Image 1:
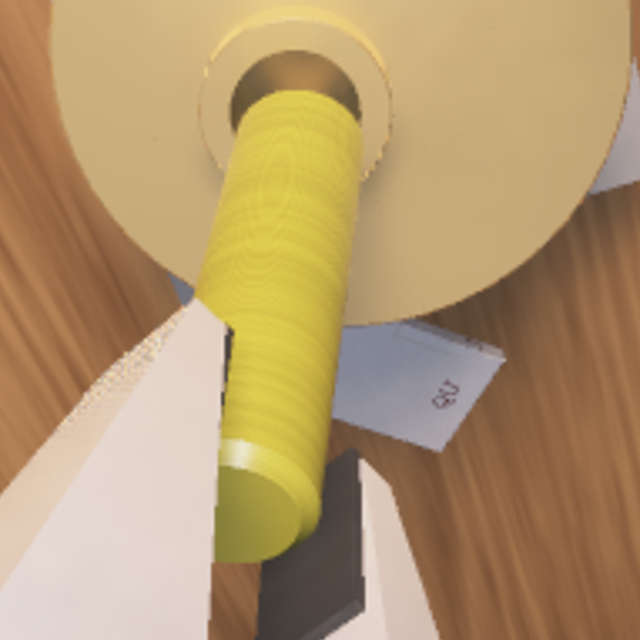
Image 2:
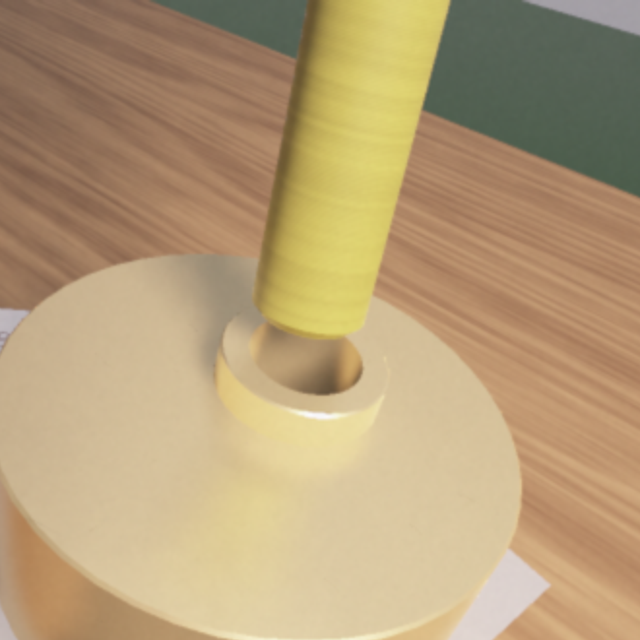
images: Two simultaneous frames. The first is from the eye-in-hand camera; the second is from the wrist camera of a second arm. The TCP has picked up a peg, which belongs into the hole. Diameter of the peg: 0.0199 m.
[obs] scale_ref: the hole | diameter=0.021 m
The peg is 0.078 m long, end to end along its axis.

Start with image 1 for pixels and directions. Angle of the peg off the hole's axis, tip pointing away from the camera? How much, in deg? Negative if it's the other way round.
-13
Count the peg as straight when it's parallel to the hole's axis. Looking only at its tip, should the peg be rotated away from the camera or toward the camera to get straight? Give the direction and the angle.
Away from the camera, 13°
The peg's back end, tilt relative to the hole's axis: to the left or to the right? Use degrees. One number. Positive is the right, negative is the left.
-4
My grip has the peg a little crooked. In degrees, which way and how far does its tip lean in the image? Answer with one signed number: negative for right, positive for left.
-4°
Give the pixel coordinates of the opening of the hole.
[295, 114]
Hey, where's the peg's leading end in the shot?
[301, 139]
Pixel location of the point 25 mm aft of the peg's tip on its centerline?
[283, 234]
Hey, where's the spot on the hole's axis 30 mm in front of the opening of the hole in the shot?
[290, 181]
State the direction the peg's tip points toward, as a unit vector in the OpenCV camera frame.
[0.09, -0.63, 0.77]
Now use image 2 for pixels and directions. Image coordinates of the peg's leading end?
[306, 318]
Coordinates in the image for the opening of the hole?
[307, 354]
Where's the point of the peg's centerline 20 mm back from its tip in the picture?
[331, 206]
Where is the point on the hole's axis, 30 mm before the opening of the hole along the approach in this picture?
[352, 208]
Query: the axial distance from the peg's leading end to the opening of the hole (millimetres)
6.9
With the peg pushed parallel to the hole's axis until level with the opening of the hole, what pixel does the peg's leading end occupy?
[297, 348]
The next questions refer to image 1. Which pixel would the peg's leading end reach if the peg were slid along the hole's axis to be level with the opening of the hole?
[302, 125]
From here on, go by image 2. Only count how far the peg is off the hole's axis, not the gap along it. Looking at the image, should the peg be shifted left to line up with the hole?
No
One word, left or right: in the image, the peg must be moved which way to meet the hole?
right
